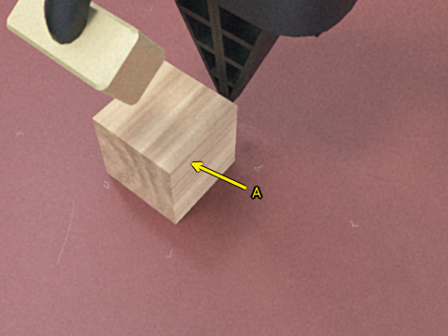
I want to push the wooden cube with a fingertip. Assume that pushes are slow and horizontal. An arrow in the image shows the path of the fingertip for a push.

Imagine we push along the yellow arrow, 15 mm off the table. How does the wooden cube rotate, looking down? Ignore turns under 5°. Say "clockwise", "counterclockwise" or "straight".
straight
